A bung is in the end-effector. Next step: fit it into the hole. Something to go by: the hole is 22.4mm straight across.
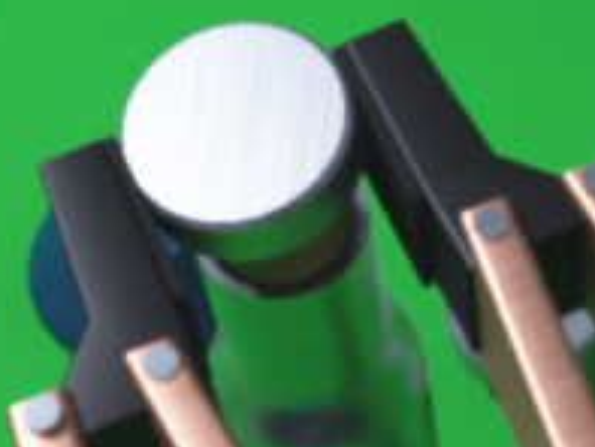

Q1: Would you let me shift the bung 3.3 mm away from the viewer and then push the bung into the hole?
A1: Not yet. Swing the bung's top 6° to the right and 4° away from the viewer, pivoting on its bottom. Then make that move, and guide it straight in.
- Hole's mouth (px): (281, 221)
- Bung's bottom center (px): (283, 220)
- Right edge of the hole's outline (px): (358, 203)
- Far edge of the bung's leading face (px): (269, 163)
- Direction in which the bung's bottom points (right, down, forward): [0.11, 0.45, 0.89]
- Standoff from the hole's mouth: 5.2 mm
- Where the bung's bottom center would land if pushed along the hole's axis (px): (288, 240)
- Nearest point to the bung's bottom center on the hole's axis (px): (276, 202)
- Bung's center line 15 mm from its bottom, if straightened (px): (269, 161)
